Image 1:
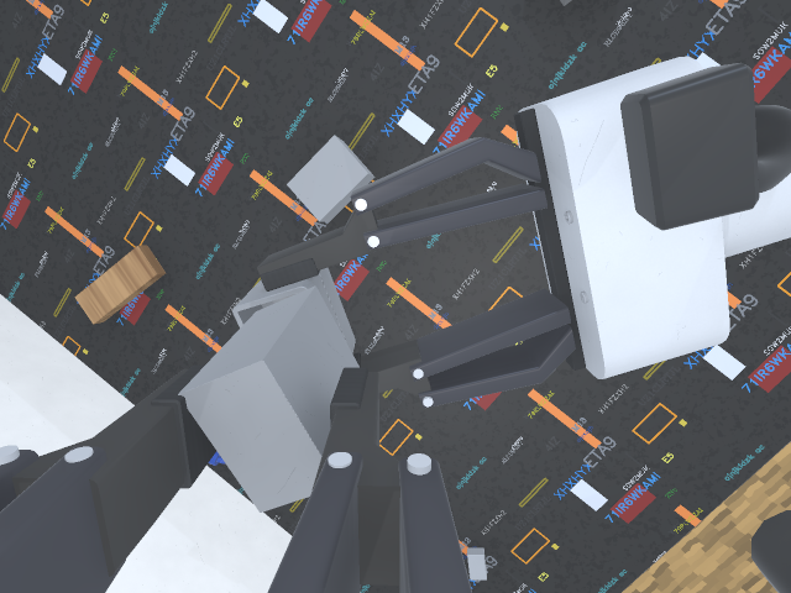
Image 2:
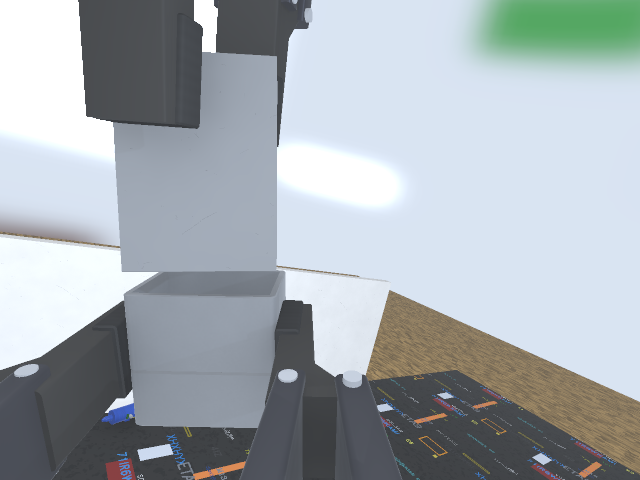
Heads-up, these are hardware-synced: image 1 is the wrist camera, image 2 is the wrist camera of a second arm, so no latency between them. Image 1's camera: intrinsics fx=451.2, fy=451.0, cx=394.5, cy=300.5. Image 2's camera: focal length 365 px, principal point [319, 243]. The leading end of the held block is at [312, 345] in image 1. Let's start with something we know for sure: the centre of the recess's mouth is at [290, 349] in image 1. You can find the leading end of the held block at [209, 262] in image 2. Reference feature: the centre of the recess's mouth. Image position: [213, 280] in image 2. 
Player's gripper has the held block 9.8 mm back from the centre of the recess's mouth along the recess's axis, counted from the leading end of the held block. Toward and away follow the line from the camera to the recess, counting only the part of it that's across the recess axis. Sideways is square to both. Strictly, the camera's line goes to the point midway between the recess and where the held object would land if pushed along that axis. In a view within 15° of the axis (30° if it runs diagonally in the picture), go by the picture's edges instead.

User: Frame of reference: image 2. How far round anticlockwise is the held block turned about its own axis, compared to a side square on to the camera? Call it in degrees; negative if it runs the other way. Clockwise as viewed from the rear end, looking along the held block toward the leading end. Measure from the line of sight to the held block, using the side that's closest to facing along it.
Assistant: -11
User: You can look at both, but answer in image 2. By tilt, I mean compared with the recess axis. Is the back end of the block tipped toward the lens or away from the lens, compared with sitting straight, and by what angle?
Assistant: Away from the lens, 3°
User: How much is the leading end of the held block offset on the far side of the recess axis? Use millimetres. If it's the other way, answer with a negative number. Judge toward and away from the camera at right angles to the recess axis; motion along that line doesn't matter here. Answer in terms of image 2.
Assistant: -12.8
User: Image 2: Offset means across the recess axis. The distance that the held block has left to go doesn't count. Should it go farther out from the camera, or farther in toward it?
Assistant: Farther out from the camera, 12.8 mm.
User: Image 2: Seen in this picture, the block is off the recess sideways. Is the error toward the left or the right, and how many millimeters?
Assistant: Toward the left, 1.0 mm
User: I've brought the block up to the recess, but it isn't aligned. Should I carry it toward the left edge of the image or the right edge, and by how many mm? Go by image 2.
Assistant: The right edge, 1.0 mm
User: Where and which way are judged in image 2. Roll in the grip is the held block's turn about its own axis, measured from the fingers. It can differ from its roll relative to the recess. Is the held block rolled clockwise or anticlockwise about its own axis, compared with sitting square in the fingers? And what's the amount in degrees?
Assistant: Anticlockwise, 25°
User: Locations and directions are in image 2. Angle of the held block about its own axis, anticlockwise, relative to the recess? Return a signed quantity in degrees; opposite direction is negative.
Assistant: +7
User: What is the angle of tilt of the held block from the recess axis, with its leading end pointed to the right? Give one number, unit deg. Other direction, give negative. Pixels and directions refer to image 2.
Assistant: -1
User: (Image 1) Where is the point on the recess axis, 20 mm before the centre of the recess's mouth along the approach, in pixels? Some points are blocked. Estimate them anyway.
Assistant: [278, 373]
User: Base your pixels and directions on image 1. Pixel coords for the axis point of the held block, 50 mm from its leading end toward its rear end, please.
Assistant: [270, 424]
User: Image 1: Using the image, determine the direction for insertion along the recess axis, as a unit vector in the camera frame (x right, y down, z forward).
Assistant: [0.01, -0.34, 0.94]
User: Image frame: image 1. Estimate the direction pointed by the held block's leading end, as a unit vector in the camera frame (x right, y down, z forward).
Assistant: [0.06, -0.35, 0.94]
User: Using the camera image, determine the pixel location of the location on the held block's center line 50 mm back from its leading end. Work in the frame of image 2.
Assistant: [205, 95]
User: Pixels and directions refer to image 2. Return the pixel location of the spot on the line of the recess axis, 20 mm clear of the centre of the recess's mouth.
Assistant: [210, 224]
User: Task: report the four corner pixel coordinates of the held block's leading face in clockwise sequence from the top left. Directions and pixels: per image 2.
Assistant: [121, 272], [153, 255], [276, 255], [276, 271]
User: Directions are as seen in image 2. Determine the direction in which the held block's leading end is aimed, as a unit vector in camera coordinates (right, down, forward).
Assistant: [-0.02, 0.99, 0.14]
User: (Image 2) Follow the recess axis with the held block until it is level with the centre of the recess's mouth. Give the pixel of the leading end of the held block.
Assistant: [210, 292]
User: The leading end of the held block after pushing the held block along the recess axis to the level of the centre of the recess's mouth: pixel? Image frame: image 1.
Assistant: [316, 335]
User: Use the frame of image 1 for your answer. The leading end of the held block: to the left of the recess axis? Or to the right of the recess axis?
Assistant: Right
